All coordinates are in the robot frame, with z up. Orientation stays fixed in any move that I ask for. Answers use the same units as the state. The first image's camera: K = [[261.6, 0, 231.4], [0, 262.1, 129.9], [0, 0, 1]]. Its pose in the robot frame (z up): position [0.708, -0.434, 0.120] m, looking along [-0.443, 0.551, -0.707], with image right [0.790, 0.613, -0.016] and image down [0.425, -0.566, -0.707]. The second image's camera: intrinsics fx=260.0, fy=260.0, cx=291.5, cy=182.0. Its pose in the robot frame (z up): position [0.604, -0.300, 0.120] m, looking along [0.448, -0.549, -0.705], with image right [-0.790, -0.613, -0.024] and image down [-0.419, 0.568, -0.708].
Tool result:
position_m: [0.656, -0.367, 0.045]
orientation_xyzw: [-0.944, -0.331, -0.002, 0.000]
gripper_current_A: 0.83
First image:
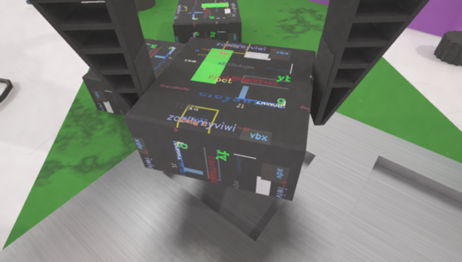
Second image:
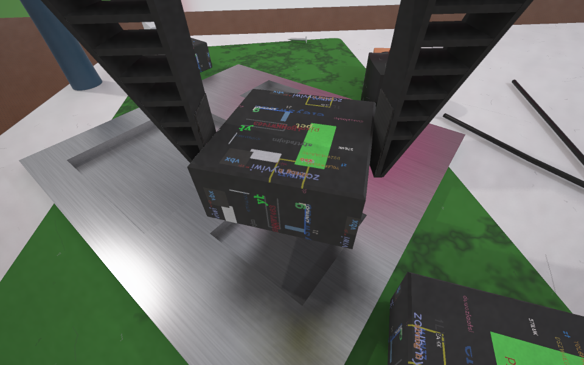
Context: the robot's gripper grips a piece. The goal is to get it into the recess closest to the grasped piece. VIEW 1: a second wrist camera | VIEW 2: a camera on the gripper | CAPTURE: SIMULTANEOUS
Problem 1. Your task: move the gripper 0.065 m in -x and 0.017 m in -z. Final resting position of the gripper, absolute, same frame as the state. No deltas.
[0.591, -0.367, 0.028]
